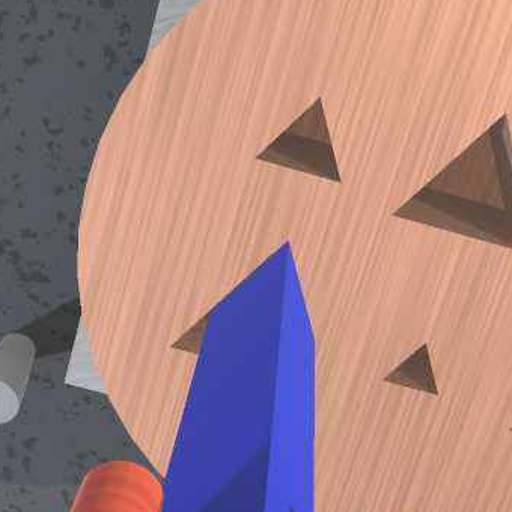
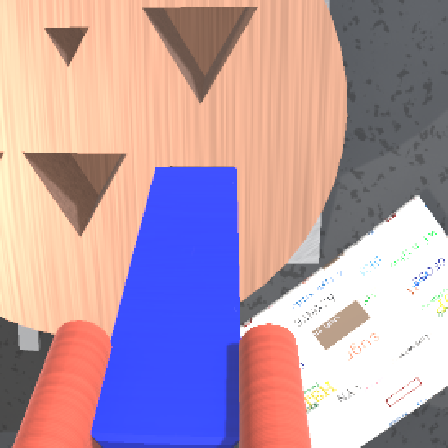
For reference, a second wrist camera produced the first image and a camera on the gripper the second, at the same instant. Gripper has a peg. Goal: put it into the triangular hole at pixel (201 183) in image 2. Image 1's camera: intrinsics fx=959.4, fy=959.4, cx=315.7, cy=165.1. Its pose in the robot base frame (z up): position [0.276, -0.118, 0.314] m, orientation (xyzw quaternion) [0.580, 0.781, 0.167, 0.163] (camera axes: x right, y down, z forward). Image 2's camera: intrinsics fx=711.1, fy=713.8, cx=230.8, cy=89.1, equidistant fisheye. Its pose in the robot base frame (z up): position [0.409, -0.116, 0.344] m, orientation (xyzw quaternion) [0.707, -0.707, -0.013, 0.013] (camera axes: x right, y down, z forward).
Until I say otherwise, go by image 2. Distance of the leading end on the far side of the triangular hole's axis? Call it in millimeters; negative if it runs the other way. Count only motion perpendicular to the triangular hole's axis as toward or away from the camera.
-18.1

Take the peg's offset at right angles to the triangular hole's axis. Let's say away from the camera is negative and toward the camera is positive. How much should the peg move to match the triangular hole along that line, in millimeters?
-18.1 mm
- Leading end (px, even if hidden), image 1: (271, 295)
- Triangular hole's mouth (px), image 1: (305, 146)
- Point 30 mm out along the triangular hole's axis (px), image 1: (303, 181)
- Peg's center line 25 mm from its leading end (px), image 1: (264, 355)
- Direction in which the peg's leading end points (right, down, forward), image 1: [0.00, -0.25, 0.97]
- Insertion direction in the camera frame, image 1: [0.00, -0.25, 0.97]
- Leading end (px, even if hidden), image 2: (196, 188)
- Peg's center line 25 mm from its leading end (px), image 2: (191, 232)
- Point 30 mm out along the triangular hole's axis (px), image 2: (197, 223)
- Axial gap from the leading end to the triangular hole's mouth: 46.9 mm
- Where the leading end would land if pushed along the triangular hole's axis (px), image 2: (203, 129)
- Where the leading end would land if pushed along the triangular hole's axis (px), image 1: (280, 218)

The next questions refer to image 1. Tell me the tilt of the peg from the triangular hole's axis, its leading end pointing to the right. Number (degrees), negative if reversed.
0
